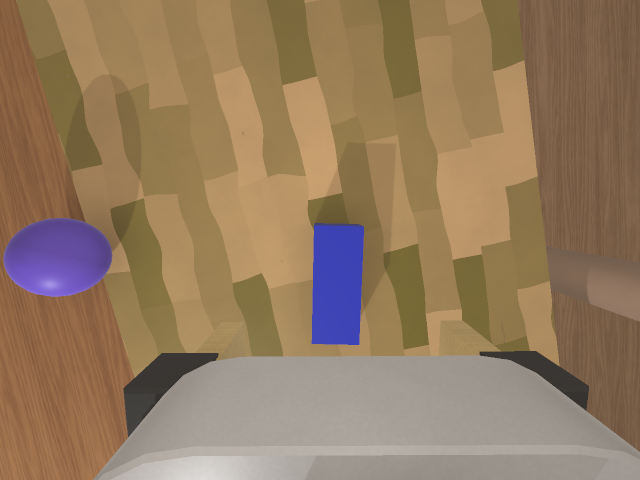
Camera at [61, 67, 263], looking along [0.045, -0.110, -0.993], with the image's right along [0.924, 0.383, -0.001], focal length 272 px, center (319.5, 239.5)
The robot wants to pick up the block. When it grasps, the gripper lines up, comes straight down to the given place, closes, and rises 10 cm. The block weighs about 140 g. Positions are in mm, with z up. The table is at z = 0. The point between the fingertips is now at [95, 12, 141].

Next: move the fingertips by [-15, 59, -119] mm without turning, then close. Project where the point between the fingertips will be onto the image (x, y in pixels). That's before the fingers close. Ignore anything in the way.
[341, 212]

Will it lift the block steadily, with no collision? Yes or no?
No

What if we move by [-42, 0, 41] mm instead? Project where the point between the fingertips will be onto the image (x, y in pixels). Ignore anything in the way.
[230, 361]

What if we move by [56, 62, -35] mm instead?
[466, 257]

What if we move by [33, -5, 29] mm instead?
[424, 428]

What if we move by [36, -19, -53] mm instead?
[373, 349]

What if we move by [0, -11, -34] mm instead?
[330, 333]

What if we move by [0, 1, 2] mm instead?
[342, 345]

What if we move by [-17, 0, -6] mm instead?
[309, 326]
